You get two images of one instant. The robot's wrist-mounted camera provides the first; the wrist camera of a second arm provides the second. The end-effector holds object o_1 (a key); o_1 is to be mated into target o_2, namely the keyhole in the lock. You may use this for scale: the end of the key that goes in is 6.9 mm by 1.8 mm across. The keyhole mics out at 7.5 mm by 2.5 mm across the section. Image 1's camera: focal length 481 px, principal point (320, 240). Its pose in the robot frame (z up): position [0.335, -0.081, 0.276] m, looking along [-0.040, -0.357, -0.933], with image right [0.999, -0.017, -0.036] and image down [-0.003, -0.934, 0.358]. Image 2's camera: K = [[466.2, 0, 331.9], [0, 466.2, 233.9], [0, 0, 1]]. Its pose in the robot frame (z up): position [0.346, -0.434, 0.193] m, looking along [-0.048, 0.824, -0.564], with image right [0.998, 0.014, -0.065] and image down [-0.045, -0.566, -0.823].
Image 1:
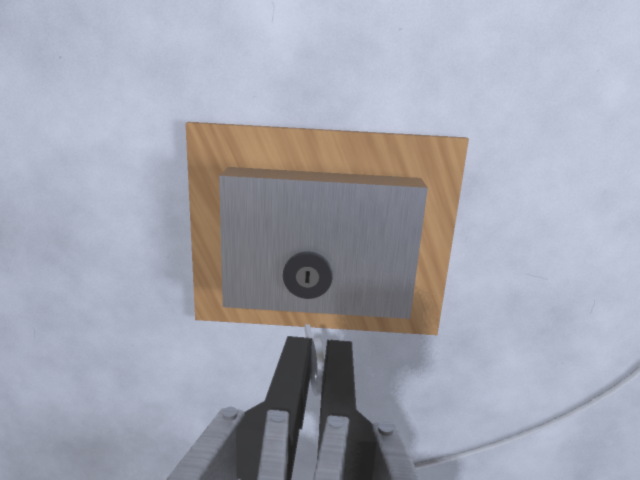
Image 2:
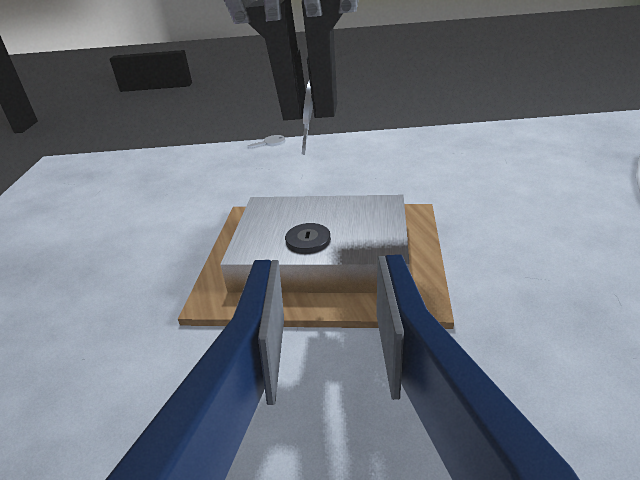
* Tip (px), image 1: (306, 327)
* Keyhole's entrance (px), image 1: (307, 277)
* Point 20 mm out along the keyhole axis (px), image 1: (305, 293)
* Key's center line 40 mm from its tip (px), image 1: (320, 383)
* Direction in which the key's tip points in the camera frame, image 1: [-0.17, -0.36, 0.92]
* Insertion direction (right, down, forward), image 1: [0.04, -0.36, 0.93]
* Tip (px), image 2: (303, 153)
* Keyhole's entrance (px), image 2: (307, 235)
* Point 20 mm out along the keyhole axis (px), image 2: (304, 207)
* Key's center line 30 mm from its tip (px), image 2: (309, 101)
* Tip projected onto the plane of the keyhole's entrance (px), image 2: (312, 234)
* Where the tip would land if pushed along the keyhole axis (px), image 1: (312, 276)
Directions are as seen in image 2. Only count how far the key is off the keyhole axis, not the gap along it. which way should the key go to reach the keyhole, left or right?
left
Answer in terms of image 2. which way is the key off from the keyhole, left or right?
right
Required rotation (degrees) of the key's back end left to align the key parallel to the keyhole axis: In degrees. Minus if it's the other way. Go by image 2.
11
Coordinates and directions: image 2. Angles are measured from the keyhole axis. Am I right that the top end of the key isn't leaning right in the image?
No
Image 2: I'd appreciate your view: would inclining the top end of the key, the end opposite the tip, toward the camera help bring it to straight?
No
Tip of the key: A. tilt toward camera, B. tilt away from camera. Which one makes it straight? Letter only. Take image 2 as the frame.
A
